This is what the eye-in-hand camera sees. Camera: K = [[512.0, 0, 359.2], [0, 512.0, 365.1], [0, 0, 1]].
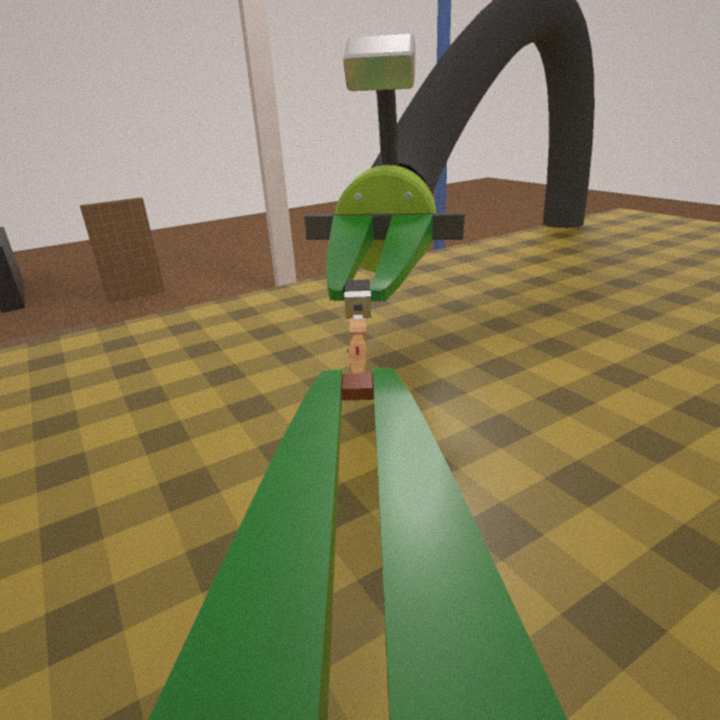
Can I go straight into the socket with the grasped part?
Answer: Yes. It's lined up and straight, so slide it straight in.

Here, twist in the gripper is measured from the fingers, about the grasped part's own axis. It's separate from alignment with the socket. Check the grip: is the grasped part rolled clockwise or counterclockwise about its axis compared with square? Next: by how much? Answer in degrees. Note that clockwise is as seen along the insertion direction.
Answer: Hard to tell from this view: somewhere between 12 degrees clockwise and 17 degrees counterclockwise. I'd look again from closer, or from another side.

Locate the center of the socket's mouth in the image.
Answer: [358, 307]

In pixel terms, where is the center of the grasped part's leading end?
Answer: [357, 317]

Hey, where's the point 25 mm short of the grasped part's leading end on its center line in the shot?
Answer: [357, 343]

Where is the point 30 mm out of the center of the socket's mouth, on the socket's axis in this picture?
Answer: [357, 336]

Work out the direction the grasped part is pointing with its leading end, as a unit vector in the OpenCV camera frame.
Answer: [0.00, -0.49, 0.87]

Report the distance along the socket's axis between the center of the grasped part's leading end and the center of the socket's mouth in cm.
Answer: 1.1 cm

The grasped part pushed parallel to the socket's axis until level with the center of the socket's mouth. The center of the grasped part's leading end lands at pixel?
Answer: [358, 307]
